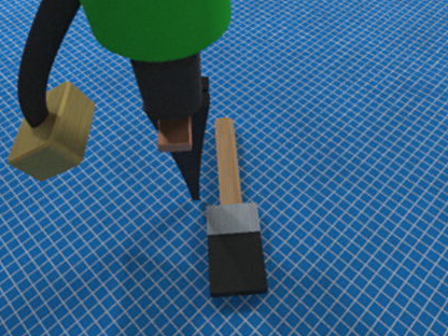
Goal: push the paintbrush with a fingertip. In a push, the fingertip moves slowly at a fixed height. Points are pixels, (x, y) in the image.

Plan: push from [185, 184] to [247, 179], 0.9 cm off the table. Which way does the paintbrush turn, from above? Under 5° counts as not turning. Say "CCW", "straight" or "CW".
CW
